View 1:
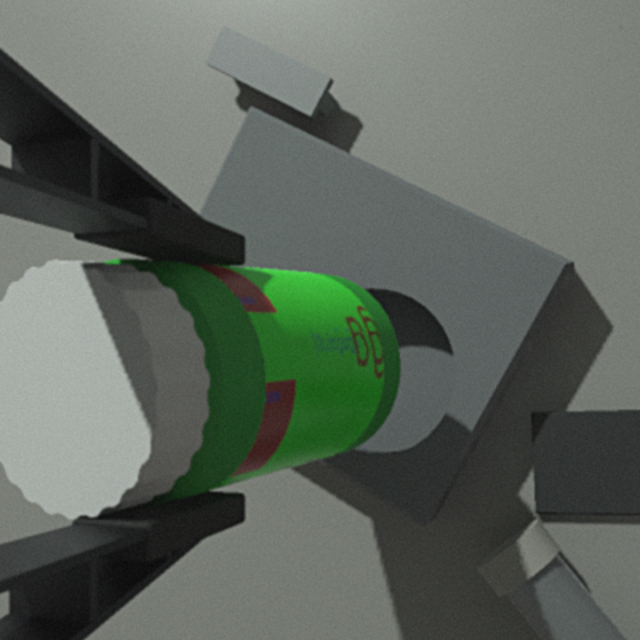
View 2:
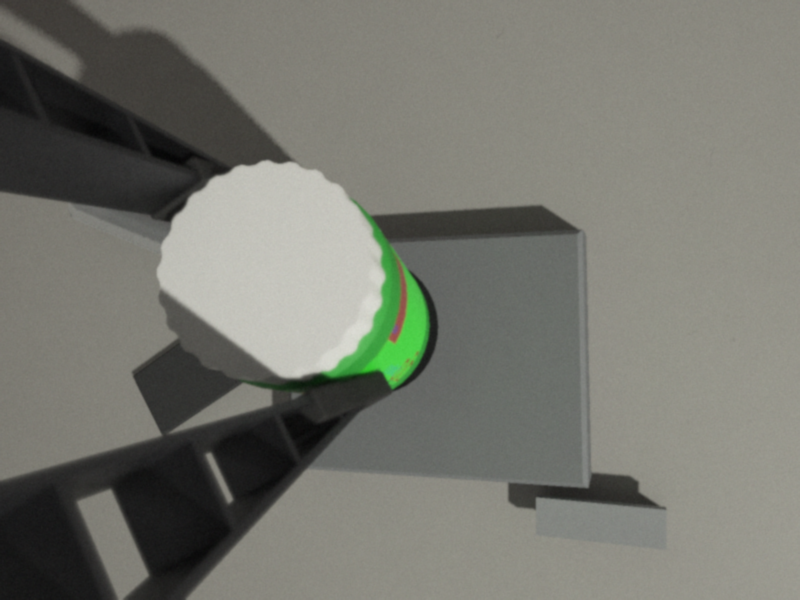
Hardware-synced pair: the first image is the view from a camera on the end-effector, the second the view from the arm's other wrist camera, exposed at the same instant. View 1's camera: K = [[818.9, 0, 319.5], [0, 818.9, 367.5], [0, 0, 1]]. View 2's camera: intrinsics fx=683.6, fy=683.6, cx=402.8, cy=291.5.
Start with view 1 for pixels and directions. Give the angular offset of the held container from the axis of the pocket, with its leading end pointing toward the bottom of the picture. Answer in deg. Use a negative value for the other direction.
-4
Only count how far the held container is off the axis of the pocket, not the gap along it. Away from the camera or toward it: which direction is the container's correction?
Toward the camera.
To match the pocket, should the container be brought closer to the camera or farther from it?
Closer
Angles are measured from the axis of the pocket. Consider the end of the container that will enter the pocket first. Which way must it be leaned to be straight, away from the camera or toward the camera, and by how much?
Away from the camera, 13°
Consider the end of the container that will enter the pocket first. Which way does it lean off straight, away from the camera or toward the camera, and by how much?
Toward the camera, 13°
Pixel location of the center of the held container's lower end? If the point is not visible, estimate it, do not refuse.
(323, 364)
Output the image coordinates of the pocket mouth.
(371, 372)
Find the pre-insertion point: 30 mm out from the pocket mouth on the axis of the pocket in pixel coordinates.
(339, 371)
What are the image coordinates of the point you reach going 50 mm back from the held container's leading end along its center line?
(189, 377)
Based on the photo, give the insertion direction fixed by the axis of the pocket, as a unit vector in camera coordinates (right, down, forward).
[0.32, 0.01, 0.95]
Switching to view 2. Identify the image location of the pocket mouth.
(372, 326)
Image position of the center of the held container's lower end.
(357, 326)
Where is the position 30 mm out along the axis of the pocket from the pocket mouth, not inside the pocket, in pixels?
(336, 330)
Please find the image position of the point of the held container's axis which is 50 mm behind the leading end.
(310, 296)
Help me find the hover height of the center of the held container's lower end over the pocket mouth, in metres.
0.0266 m
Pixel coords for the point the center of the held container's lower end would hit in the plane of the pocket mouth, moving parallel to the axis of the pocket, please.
(387, 323)
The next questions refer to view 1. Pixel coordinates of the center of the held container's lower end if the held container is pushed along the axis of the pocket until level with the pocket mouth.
(353, 366)
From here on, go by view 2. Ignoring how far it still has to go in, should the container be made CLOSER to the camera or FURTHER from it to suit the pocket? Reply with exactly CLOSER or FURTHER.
FURTHER
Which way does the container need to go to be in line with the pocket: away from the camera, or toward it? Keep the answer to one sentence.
It needs to go away from the camera.
